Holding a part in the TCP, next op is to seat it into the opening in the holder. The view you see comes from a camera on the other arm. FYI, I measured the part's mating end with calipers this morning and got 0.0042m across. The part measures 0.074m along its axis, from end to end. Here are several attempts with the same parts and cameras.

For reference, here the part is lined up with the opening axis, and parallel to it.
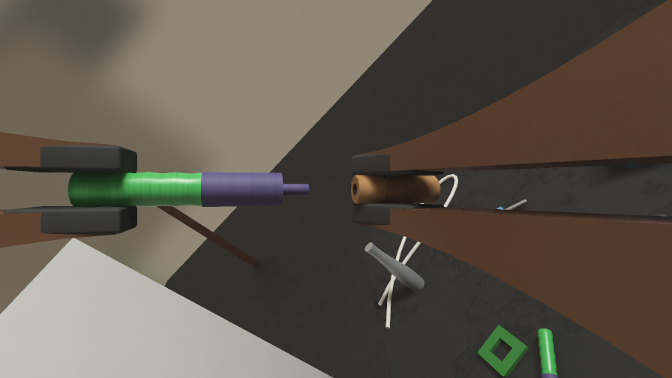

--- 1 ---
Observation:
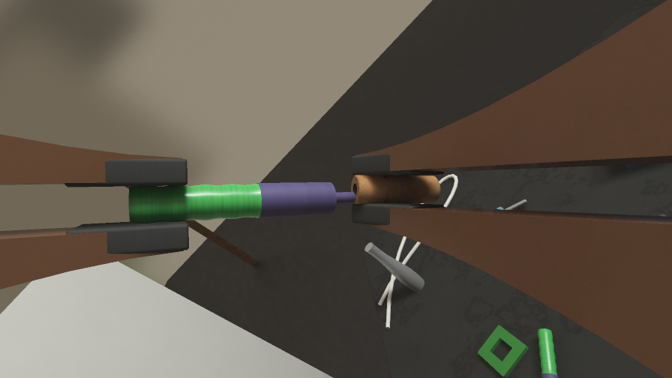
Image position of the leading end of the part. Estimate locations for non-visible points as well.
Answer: (353, 197)
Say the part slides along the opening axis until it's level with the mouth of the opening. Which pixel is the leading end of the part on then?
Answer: (354, 197)
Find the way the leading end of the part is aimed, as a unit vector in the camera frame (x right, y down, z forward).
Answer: [0.91, -0.02, 0.42]
